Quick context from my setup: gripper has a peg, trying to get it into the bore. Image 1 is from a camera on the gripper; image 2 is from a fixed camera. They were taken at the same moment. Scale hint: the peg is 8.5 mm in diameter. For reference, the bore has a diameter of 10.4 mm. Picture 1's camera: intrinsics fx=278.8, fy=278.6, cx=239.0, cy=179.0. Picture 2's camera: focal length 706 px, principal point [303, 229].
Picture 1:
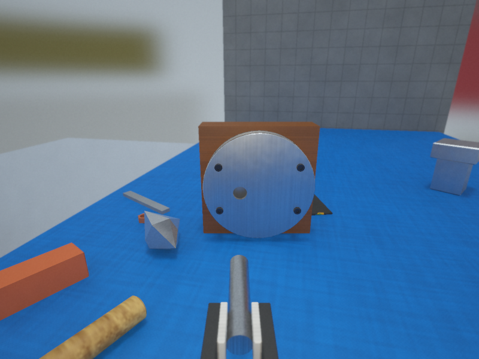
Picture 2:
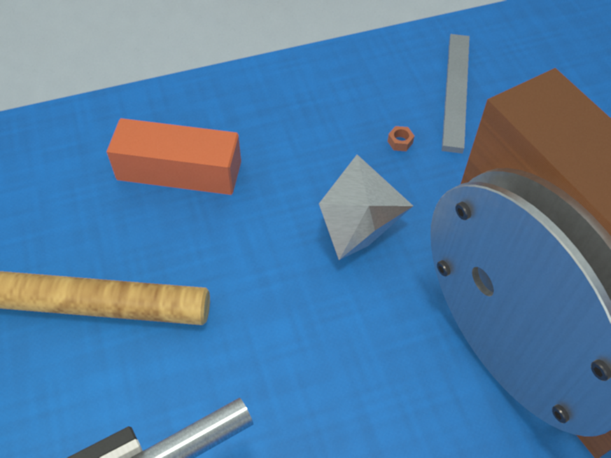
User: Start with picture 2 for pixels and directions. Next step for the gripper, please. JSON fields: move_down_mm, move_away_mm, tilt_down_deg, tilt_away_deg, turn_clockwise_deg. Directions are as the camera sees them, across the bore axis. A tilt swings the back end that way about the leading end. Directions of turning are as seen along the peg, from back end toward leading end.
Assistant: {"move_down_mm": 0.4, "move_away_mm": -0.4, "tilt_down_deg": 0, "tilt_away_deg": 0, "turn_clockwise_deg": 0}
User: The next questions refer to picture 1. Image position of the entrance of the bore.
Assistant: [240, 193]
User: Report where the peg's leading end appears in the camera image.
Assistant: [239, 262]
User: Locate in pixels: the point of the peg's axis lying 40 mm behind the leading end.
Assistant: [239, 338]
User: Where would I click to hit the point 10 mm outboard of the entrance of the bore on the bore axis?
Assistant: [240, 198]
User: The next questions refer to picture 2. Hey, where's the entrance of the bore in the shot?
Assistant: [482, 281]
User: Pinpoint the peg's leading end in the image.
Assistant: [246, 411]
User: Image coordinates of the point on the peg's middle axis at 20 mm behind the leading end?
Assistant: [181, 447]
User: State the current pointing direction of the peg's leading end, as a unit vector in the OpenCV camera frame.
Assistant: [0.86, -0.42, 0.29]
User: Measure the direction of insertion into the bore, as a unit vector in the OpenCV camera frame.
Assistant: [0.86, -0.42, 0.28]
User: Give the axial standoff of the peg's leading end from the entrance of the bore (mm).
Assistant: 84 mm
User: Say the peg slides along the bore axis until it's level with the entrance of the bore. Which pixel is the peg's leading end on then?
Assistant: [481, 280]
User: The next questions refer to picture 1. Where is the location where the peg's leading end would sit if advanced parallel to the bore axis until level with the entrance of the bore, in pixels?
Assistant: [239, 193]
